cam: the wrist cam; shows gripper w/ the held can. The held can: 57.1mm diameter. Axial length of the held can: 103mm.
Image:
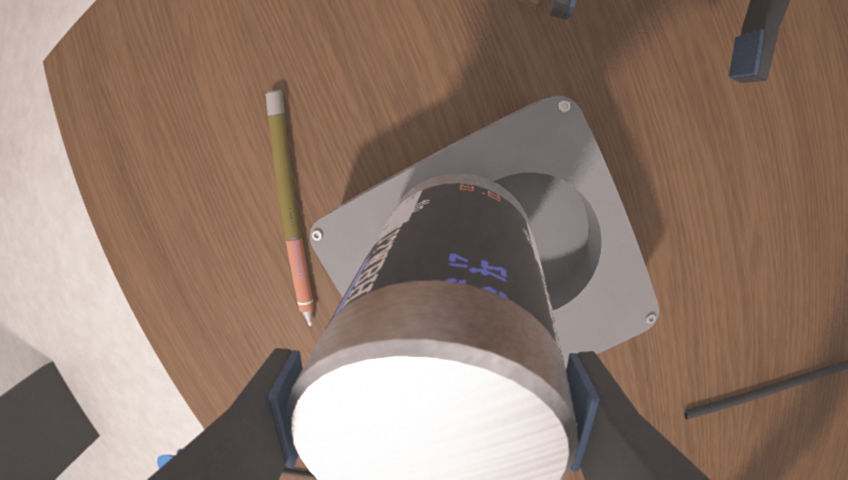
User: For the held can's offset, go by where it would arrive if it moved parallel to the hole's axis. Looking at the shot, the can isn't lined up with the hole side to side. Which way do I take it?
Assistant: Right

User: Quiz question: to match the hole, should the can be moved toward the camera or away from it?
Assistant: Away from it

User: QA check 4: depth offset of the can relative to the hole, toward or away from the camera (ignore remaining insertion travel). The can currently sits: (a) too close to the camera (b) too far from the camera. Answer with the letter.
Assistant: a

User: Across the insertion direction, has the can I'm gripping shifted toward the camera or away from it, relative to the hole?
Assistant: It has shifted toward the camera.

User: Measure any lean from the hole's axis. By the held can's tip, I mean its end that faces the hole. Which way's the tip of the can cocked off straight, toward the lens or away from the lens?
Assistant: Toward

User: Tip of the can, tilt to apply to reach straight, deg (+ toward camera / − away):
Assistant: -6.9°
